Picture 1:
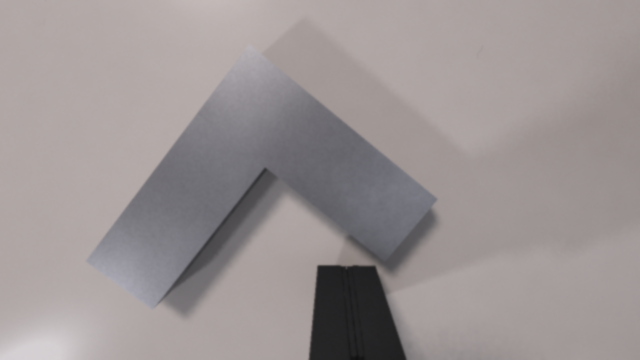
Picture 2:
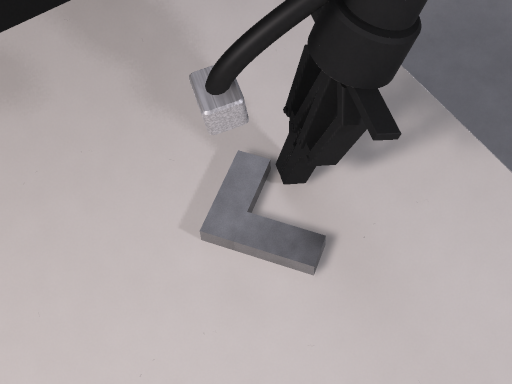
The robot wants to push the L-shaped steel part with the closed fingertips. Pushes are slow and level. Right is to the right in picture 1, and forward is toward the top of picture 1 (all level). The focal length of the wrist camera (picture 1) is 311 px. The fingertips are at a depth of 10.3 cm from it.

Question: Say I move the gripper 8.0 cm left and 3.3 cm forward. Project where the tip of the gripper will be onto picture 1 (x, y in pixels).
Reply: (95, 187)

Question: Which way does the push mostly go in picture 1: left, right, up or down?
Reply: left

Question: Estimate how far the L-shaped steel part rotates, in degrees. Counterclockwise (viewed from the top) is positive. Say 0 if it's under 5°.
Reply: -42

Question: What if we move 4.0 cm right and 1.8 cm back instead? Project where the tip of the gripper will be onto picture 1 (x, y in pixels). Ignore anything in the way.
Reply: (461, 337)
